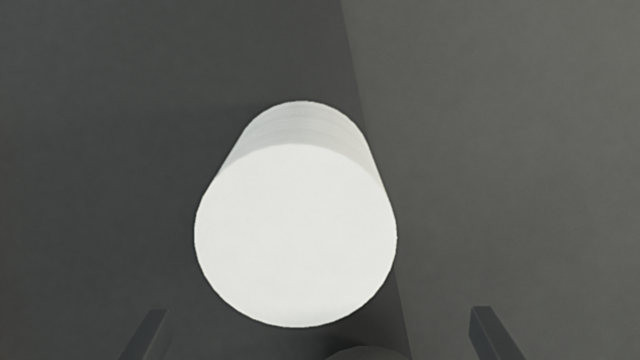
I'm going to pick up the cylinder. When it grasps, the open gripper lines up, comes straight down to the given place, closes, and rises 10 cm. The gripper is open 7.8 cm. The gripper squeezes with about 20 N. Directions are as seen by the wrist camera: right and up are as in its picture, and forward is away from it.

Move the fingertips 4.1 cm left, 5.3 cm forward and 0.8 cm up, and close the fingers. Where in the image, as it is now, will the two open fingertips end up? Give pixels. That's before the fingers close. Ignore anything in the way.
[103, 261] and [315, 259]

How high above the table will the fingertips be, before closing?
1.5 cm

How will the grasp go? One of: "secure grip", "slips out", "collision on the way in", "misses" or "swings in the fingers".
collision on the way in

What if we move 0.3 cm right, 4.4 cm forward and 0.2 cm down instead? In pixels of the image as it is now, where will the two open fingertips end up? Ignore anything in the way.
[218, 294] and [441, 292]

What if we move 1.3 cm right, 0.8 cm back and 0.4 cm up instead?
[214, 316] and [533, 313]

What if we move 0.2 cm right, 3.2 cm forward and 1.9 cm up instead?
[207, 236] and [446, 234]

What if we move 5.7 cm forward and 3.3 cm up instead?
[216, 192] and [423, 190]

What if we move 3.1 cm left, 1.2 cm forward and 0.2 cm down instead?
[75, 318] and [348, 315]

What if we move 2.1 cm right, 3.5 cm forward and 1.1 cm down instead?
[264, 326] and [500, 323]
